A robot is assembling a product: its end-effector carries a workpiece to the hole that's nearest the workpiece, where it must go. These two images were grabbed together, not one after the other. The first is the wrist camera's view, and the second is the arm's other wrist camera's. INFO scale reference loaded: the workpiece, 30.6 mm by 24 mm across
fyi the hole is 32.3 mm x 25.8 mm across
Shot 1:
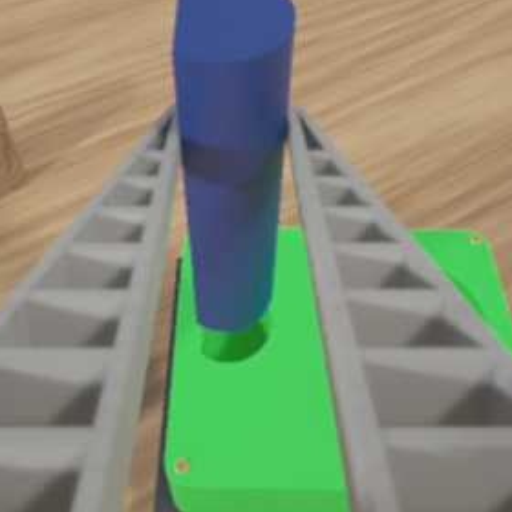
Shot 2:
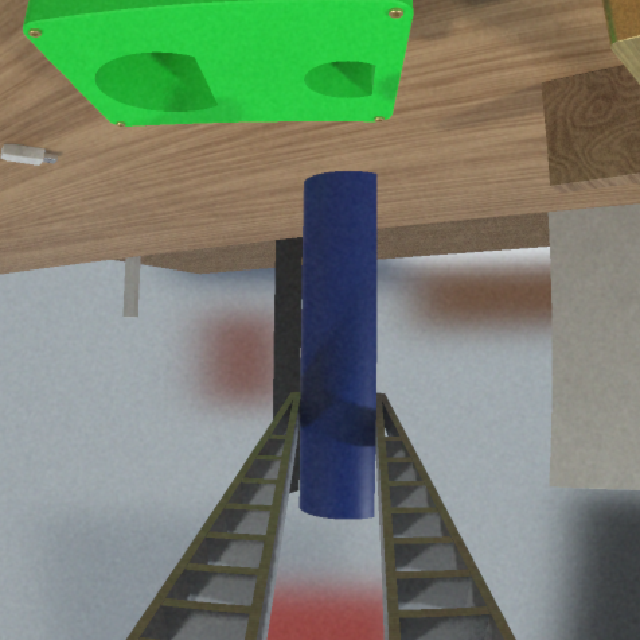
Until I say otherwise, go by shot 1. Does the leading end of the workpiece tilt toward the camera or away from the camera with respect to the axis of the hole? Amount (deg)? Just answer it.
0°
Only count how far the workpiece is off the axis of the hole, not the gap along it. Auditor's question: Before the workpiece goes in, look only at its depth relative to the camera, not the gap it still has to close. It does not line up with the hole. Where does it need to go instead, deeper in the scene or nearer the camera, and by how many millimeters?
Deeper in the scene, 10.0 mm
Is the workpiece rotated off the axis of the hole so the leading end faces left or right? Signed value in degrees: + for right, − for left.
0
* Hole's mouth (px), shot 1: [228, 320]
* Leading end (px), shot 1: [225, 286]
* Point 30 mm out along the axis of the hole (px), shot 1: [227, 278]
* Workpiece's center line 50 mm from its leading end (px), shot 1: [223, 188]
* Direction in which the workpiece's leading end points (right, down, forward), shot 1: [0.00, 0.71, 0.70]
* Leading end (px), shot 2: [349, 184]
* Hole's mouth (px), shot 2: [347, 80]
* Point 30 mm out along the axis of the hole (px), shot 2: [347, 157]
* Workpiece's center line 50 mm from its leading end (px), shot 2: [348, 335]
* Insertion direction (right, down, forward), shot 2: [0.01, -0.99, 0.12]
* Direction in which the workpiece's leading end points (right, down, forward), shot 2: [0.01, -0.99, 0.12]
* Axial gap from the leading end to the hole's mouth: 42.8 mm
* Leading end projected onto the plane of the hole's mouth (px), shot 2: [349, 68]
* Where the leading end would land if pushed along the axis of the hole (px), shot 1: [226, 346]
